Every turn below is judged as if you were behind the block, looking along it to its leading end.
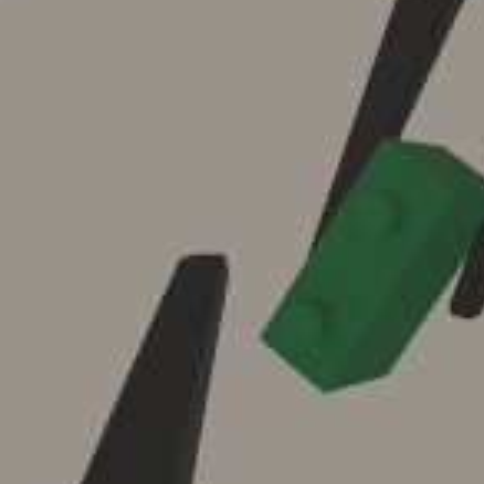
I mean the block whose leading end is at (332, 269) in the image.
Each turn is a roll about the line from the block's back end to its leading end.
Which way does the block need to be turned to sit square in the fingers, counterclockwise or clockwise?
clockwise
